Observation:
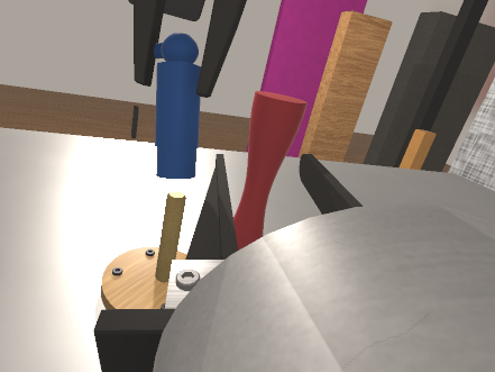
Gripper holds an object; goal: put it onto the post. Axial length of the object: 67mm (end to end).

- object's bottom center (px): [176, 176]
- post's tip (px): [177, 194]
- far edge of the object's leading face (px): [177, 173]
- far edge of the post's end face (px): [177, 191]
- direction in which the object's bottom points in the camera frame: [-0.04, 0.99, 0.12]
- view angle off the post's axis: 63.6°
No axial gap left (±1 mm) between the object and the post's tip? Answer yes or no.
no
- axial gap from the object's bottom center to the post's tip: 13.4 mm
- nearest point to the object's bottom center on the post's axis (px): [180, 171]
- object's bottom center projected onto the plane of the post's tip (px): [172, 199]
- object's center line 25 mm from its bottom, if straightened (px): [183, 128]
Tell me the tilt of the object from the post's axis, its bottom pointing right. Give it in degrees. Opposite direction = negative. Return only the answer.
7.0
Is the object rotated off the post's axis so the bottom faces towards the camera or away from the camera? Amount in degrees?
14.8° towards
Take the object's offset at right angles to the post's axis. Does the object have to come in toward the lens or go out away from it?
out
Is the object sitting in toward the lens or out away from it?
in
